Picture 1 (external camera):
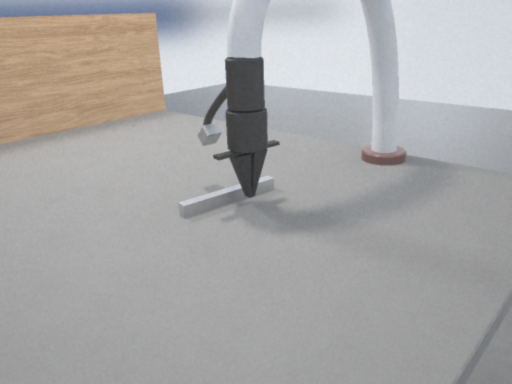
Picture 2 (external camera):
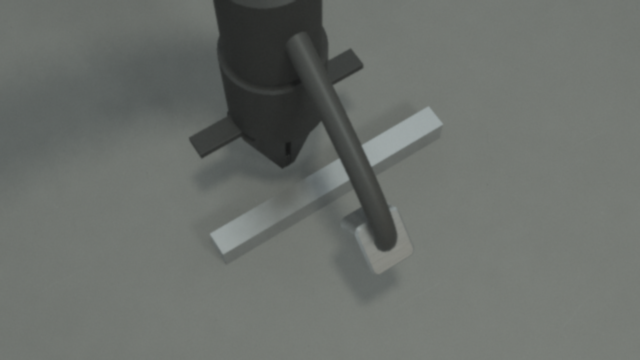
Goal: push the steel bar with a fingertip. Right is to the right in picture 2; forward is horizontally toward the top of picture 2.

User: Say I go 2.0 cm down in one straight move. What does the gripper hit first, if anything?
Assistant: The table
